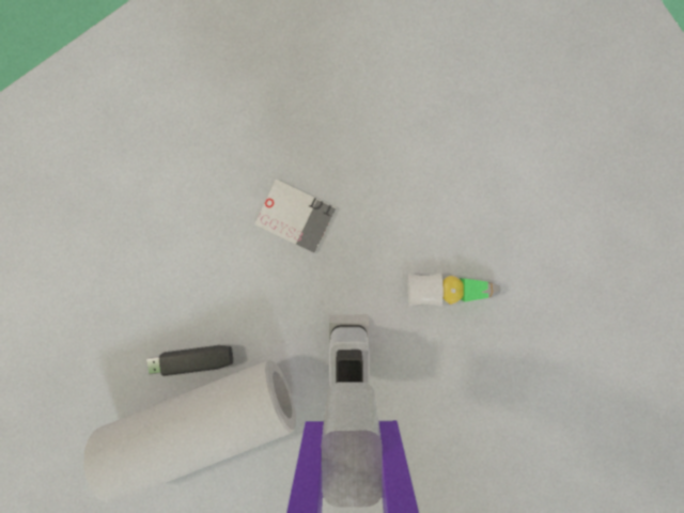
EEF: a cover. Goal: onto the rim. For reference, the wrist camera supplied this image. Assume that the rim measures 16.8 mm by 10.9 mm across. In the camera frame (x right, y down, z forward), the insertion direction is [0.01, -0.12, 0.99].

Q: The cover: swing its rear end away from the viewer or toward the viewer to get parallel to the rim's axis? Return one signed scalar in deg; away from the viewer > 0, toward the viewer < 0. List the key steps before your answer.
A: Leading end at [351, 413]
30 mm back along its center line: [351, 467]
If it were straight, that would be at [351, 467]
The difference has a component of 0.0 px toward the viewer
At about 3.49 px/mm, that's 0.0 / 3.49 = 0.0 mm
Its rear end leans asin(0.0 / 30) = 0° that way
=> 0

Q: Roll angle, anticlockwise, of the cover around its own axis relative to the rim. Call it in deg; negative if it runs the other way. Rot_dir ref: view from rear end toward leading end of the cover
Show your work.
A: Across its leading end, its midline runs from [327, 413] to [374, 412]
Matched to the rim, that would run from [327, 413] to [374, 412]
So it's rolled about 0°
=> 0

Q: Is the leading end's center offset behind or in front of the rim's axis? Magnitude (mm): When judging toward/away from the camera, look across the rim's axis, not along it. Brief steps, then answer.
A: Leading end at [351, 413], rim at [349, 378]
Gap along the axis ≈ 24.6 mm
Pushed straight on, it lands at [350, 382]
Its miss has a component of 4.4 px away from the viewer
Scale that way ≈ 2.43 px/mm
Offset = 4.4 / 2.43 = 1.8 mm
=> Behind, 1.8 mm

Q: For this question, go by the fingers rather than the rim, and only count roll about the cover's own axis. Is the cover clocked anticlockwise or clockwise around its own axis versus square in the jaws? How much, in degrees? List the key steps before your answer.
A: Across its leading end, its midline runs from [327, 413] to [374, 412]
Square in the fingers, that would run from [327, 413] to [374, 412]
So it's rolled about 0°
=> 0°

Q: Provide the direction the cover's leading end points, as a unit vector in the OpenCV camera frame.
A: [0.01, -0.12, 0.99]
